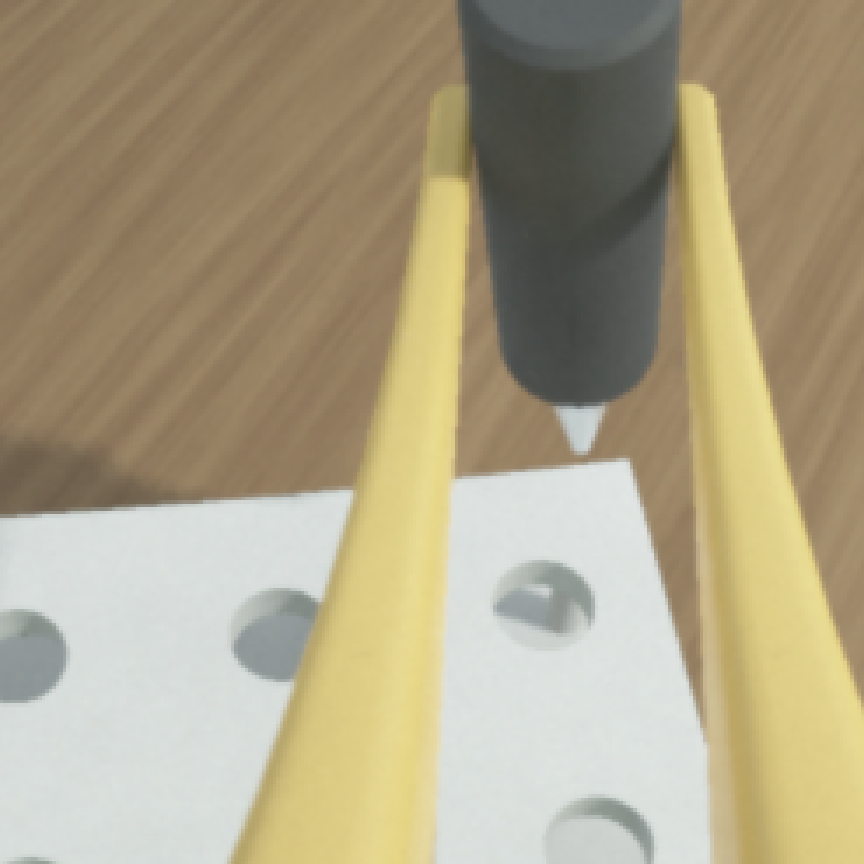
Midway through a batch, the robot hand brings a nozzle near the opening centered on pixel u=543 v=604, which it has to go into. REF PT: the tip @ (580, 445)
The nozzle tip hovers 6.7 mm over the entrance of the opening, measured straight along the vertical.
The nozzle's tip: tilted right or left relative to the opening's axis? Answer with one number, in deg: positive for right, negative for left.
5

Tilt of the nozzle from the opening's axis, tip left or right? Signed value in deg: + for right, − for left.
5

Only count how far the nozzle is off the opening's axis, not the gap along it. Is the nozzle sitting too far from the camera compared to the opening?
Yes

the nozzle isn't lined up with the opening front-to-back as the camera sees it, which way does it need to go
forward, toward the camera

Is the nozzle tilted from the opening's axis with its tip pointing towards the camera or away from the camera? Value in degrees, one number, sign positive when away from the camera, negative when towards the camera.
14

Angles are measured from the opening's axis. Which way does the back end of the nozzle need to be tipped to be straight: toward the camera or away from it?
The back end needs to be tipped away from the camera.

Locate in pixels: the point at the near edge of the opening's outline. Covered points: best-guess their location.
(533, 649)

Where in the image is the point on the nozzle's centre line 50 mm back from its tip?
(575, 246)

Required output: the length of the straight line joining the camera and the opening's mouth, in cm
19.1 cm

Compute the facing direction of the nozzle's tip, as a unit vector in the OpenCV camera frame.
[0.02, 0.52, 0.85]

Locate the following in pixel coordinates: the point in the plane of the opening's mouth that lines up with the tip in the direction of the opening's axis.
(573, 476)

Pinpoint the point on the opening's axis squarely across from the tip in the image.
(550, 576)

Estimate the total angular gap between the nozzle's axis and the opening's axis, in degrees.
15°
